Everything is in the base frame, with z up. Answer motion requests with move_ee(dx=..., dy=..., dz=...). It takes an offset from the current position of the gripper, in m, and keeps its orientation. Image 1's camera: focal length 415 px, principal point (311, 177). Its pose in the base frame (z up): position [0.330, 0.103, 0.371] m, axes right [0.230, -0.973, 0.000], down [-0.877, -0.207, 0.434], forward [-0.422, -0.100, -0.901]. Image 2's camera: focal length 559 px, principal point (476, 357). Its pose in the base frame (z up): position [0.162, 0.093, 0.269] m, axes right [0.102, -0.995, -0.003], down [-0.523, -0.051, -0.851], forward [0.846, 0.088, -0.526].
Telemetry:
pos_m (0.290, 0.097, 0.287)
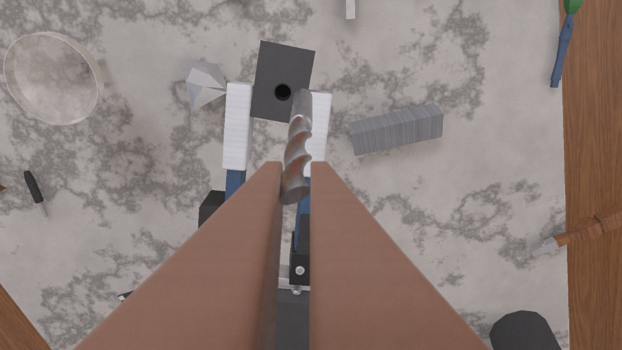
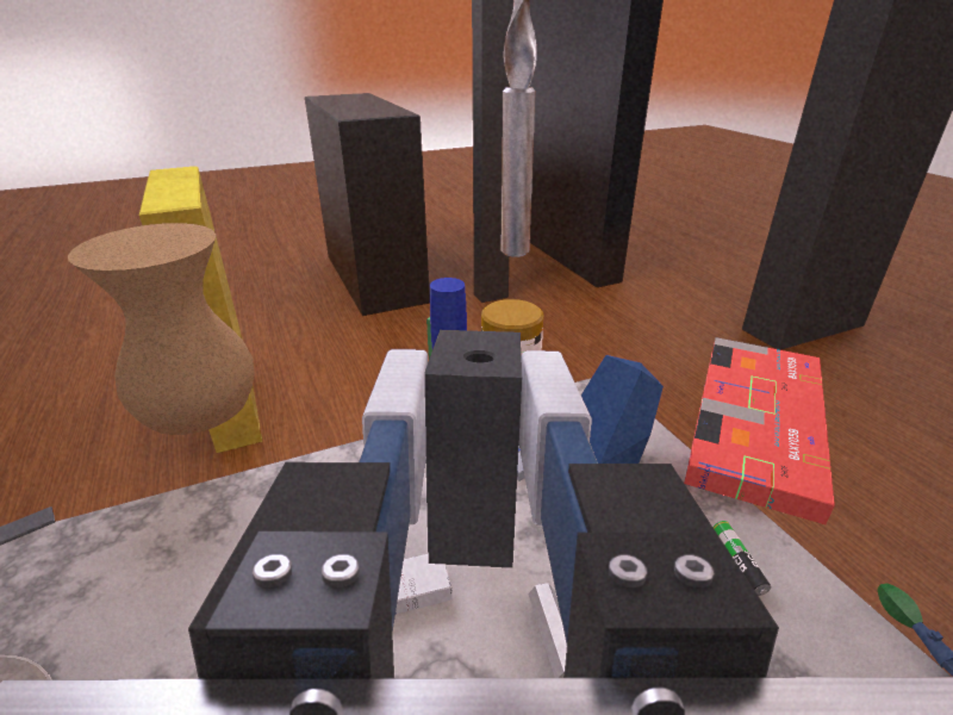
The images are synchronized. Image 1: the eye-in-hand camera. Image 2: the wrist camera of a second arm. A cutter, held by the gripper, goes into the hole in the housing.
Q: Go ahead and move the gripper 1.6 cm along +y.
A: move_ee(dx=0.000, dy=0.016, dz=0.000)

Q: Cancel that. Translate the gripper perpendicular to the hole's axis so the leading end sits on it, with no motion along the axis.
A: move_ee(dx=-0.003, dy=0.008, dz=0.000)
